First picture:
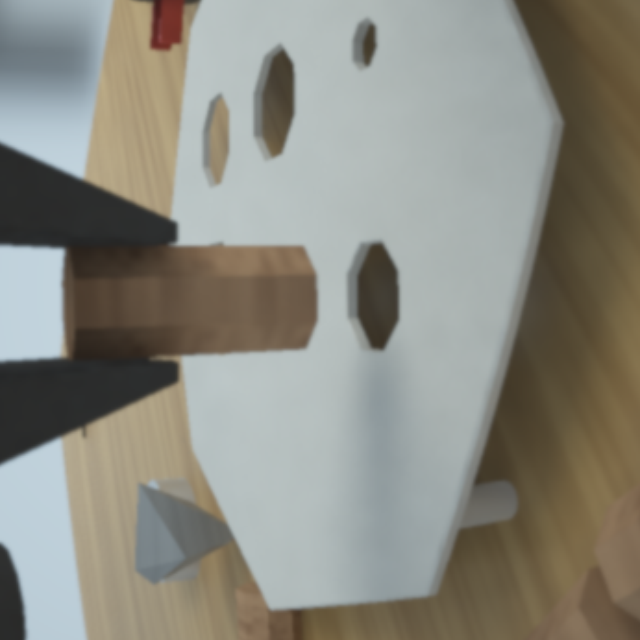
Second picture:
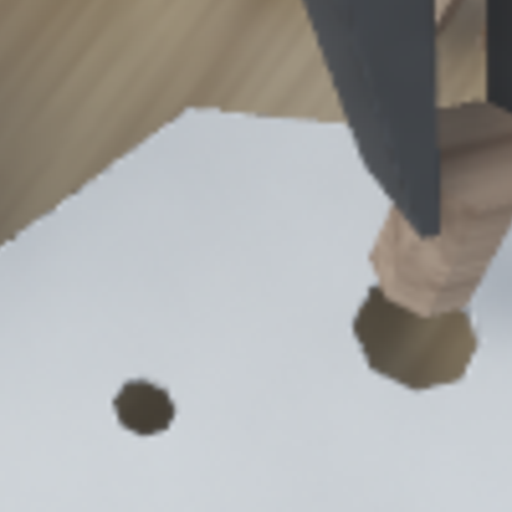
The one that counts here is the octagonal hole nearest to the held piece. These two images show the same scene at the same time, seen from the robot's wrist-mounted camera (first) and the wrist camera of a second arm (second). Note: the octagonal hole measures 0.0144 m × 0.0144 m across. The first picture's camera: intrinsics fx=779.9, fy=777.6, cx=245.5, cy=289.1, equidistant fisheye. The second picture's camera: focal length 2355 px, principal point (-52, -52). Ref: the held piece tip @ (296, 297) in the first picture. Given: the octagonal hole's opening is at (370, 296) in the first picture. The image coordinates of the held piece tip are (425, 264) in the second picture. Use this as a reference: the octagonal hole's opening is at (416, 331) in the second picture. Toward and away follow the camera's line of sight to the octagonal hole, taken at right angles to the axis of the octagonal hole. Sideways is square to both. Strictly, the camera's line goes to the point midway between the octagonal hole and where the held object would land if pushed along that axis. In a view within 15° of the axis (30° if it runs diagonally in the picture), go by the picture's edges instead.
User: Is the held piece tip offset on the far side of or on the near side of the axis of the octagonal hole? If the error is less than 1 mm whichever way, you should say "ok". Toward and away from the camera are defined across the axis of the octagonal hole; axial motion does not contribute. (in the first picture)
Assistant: Near side
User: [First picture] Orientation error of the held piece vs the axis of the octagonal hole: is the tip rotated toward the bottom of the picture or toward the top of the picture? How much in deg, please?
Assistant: 1° up
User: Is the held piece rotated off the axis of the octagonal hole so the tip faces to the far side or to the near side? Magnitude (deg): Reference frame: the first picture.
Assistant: 0°
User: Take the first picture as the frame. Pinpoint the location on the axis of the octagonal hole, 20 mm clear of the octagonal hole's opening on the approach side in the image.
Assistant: (225, 297)
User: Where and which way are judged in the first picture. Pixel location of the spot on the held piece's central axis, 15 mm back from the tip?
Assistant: (176, 300)
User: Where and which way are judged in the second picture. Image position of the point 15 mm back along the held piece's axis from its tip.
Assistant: (454, 206)
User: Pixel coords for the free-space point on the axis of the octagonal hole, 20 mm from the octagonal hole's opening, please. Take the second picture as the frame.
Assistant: (450, 260)
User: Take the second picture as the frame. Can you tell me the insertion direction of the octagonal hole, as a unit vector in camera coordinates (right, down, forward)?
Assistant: [-0.02, 0.54, 0.84]
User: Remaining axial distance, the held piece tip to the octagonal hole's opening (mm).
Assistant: 12.0 mm
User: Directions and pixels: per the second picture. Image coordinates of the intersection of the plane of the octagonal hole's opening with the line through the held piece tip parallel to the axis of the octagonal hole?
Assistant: (406, 306)
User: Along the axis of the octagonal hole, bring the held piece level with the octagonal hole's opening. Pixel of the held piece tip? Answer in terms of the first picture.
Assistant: (383, 296)
